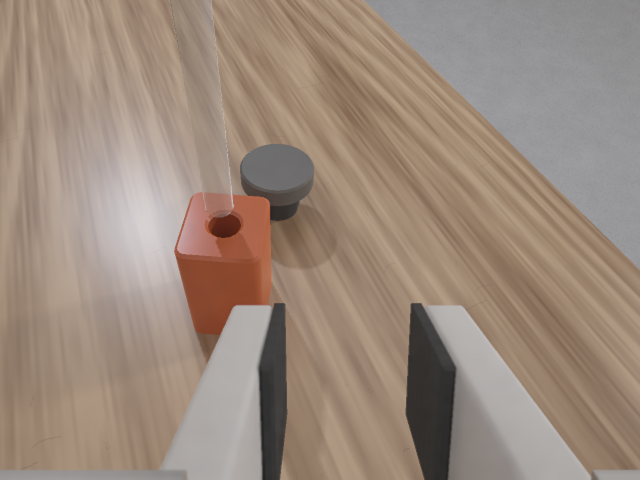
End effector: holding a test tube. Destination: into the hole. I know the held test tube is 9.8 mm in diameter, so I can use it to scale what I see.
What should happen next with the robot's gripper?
Shift the test tube 0.9 mm to the right. Then slide it straight in.
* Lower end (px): [219, 208]
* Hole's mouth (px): [224, 223]
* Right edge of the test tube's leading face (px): [232, 207]
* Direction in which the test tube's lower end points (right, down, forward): [-0.06, 0.65, 0.76]
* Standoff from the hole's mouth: 7.6 mm
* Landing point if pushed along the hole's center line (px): [221, 223]
